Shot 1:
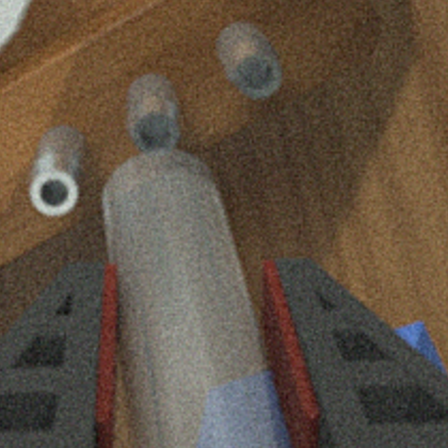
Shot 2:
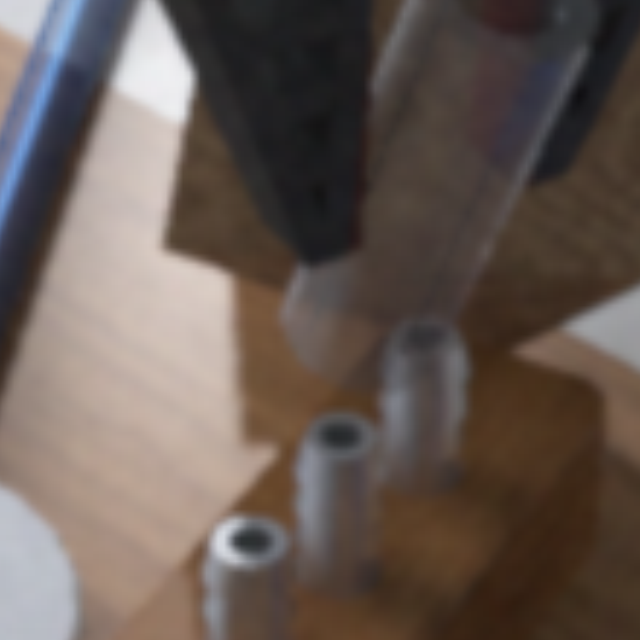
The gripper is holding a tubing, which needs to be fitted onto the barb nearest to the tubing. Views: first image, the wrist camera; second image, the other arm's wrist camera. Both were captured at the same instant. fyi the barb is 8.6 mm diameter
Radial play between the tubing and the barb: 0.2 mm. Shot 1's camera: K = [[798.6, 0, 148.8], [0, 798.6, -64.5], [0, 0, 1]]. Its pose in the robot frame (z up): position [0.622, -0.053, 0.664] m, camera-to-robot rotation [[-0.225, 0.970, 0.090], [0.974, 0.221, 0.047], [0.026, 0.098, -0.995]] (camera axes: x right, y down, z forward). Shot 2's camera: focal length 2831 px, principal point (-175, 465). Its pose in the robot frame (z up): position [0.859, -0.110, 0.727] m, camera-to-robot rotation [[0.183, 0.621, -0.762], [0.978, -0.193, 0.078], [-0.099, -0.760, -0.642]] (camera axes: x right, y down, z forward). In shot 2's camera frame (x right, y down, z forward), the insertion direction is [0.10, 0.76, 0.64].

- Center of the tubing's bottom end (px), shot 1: (159, 194)
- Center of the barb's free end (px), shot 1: (155, 134)
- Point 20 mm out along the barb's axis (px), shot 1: (161, 191)
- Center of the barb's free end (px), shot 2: (341, 435)
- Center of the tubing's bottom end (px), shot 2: (359, 332)
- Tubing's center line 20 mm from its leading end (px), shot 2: (423, 187)
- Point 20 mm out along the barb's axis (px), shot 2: (345, 267)
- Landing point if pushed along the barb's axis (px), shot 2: (356, 452)
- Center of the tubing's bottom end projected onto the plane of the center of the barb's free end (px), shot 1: (155, 152)
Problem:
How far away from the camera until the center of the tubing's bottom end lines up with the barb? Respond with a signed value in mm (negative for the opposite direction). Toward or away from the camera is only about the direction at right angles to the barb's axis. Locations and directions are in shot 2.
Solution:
2.4
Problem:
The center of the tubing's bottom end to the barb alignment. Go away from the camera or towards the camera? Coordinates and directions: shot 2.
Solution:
Away
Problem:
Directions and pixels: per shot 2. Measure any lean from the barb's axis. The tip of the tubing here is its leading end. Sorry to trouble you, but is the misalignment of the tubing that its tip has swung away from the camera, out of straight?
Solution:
Yes
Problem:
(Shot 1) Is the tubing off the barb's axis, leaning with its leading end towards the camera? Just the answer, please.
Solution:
Yes
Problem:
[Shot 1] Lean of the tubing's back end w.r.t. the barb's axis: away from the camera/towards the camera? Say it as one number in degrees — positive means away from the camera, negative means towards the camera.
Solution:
18
